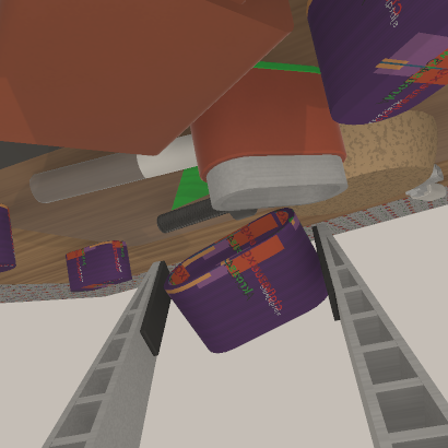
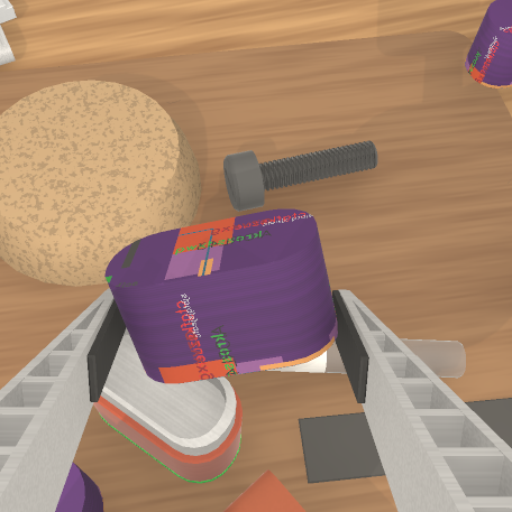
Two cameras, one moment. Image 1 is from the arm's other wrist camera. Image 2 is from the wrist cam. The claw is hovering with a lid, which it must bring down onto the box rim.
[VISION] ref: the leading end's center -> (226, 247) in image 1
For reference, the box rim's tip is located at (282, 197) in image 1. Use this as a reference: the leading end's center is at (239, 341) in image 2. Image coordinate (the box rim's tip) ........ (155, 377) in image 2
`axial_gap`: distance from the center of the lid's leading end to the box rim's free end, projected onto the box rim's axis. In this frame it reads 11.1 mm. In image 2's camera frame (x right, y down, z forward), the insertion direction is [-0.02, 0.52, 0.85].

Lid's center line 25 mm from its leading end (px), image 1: (261, 301)
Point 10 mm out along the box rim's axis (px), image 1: (288, 226)
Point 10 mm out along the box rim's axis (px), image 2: (151, 365)
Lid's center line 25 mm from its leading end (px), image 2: (214, 262)
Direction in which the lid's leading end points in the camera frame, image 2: [0.25, 0.85, 0.46]
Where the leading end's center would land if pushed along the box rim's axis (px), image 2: (238, 356)
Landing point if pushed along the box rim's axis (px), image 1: (220, 217)
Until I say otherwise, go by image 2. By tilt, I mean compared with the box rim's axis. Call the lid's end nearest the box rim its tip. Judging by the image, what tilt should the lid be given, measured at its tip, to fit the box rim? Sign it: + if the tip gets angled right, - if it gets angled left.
-11°
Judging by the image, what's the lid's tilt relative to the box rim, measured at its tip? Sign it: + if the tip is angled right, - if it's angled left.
11°
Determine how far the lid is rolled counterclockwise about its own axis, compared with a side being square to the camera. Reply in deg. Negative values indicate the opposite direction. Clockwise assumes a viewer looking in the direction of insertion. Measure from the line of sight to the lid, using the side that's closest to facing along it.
-14
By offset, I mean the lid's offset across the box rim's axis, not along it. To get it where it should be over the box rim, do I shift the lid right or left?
left
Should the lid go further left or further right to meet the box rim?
left
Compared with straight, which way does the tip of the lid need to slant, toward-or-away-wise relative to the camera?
Away from the camera
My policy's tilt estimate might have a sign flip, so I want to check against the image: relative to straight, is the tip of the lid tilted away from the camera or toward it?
The tip is tilted toward the camera.
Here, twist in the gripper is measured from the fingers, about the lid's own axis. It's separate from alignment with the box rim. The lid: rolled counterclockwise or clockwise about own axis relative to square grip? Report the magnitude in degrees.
Clockwise, 4°
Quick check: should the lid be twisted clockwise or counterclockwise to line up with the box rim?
clockwise
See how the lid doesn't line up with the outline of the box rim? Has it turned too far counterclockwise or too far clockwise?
counterclockwise
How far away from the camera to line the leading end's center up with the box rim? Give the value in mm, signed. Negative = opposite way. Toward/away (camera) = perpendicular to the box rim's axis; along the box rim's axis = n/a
-3
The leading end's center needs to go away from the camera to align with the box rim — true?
No
